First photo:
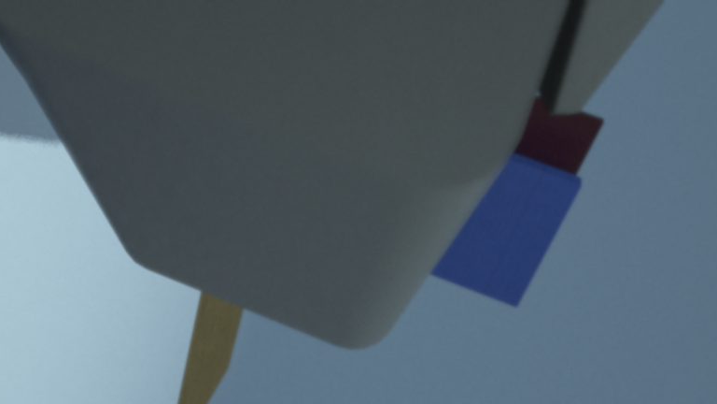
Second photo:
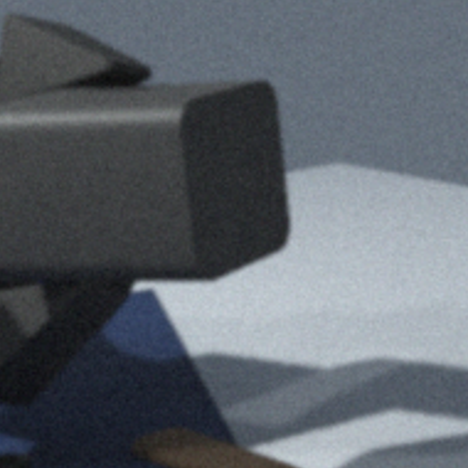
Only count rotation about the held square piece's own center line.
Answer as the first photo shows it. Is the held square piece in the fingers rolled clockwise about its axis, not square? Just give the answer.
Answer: Yes
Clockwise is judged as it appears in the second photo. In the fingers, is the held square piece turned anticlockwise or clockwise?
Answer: Anticlockwise
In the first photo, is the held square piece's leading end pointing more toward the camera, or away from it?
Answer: Away
